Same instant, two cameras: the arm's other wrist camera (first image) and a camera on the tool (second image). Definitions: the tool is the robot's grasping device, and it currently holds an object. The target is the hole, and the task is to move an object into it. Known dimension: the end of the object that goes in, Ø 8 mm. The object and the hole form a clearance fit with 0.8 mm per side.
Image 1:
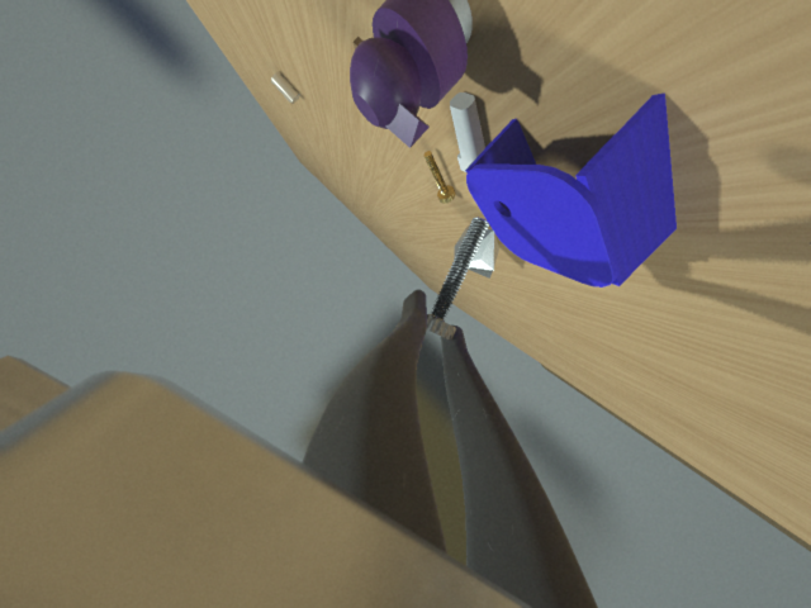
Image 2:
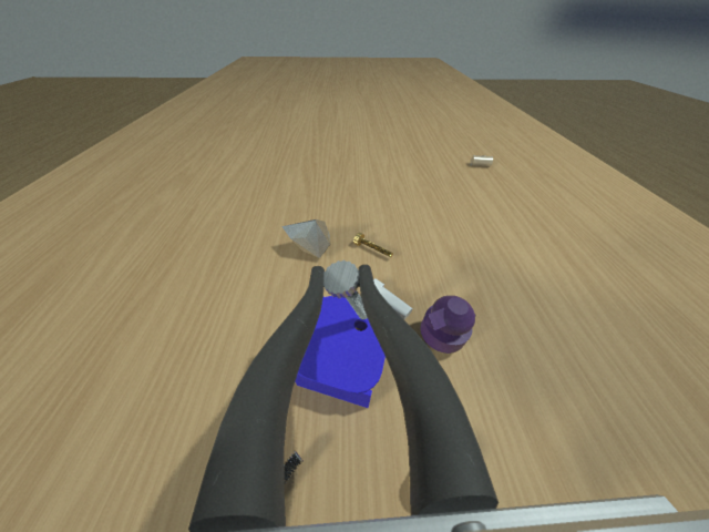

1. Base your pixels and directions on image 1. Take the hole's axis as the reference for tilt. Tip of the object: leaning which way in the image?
Left
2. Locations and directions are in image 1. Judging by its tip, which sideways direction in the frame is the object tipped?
Left
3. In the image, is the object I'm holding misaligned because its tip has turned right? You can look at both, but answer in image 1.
No
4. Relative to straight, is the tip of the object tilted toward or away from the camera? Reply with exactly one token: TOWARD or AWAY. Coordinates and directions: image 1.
AWAY
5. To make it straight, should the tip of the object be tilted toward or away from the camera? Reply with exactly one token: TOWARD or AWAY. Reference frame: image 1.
TOWARD
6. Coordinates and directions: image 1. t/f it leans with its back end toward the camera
true
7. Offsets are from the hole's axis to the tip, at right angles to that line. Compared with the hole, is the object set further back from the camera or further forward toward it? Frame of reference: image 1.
Further back
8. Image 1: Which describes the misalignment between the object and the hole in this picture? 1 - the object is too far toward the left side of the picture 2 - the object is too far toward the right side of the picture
1
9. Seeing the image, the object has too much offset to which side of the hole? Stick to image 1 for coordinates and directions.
The left
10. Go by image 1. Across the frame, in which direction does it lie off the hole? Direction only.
left
